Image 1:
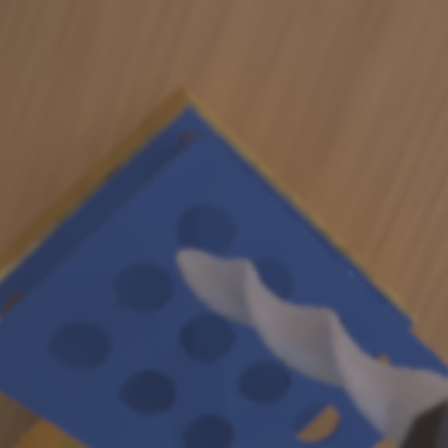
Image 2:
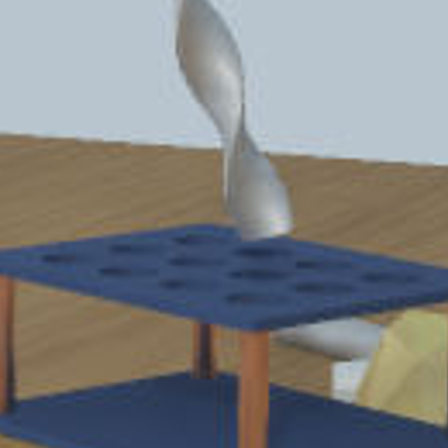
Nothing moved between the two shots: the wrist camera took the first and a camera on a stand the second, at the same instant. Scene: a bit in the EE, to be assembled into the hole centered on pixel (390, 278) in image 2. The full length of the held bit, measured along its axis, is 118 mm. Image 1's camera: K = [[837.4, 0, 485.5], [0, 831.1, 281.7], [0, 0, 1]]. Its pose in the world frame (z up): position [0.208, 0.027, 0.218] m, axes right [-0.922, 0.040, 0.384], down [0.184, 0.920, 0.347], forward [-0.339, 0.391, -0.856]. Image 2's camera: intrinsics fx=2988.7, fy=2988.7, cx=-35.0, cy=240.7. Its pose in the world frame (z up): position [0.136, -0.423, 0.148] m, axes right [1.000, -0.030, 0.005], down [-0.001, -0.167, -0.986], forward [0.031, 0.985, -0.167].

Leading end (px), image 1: [201, 265]
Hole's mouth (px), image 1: [80, 346]
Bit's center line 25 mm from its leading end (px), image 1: [267, 309]
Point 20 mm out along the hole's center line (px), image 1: [77, 394]
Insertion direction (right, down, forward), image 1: [-0.38, -0.35, 0.86]
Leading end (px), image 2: [267, 234]
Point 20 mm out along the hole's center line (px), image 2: [393, 167]
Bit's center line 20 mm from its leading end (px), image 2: [231, 125]
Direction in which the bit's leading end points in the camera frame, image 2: [0.32, 0.94, 0.13]
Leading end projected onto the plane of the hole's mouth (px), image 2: [266, 295]
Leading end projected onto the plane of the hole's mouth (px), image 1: [196, 247]
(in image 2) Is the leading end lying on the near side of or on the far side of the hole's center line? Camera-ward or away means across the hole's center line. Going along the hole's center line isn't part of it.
Near side
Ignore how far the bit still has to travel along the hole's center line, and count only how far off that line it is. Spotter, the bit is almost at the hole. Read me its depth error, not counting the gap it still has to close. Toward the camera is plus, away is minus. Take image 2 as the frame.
+19.9 mm
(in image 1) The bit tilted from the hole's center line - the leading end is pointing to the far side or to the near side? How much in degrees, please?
0 degrees
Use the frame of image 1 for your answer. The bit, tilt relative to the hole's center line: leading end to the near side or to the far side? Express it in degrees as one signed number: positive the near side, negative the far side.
0
